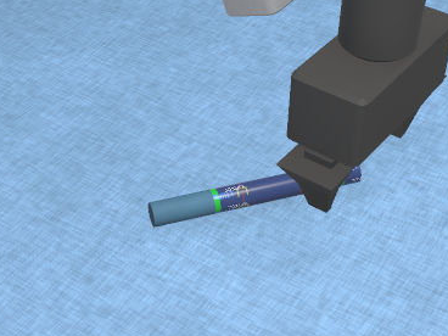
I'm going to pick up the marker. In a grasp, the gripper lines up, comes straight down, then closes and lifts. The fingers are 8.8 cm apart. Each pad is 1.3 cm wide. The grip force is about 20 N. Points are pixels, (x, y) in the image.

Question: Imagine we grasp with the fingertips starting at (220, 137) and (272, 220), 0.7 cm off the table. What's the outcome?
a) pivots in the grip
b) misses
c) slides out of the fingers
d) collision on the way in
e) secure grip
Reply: e
